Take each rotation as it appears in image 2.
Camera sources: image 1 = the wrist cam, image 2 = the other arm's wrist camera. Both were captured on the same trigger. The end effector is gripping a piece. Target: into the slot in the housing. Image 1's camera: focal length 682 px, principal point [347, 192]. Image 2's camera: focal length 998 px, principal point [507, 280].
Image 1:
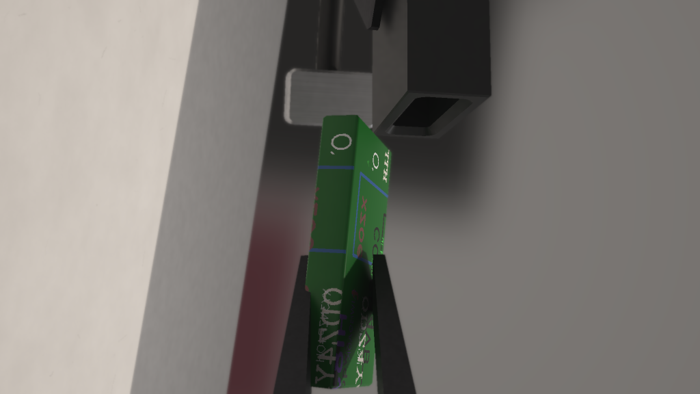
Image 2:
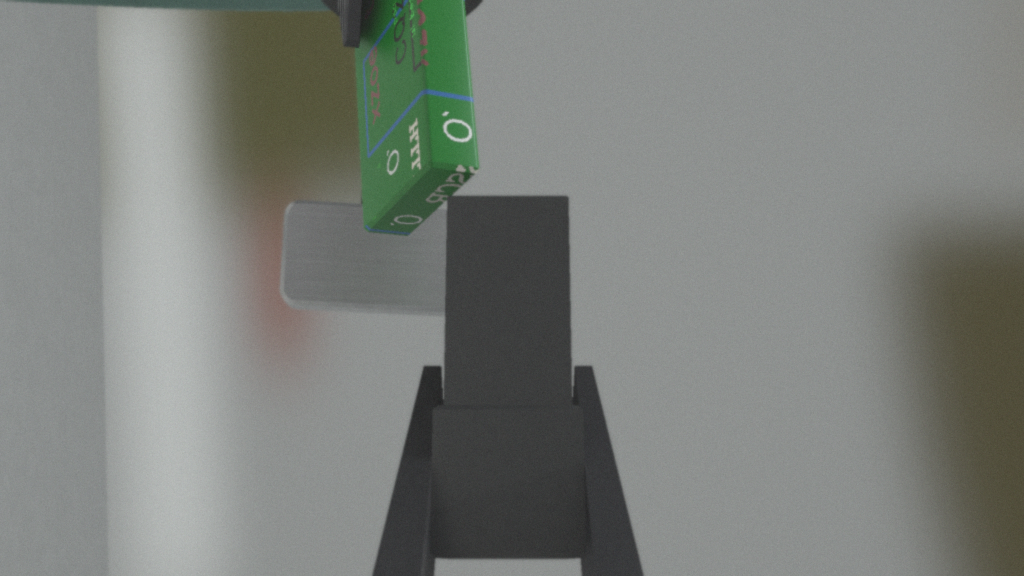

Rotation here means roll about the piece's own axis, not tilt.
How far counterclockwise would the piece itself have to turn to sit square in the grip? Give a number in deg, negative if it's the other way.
19
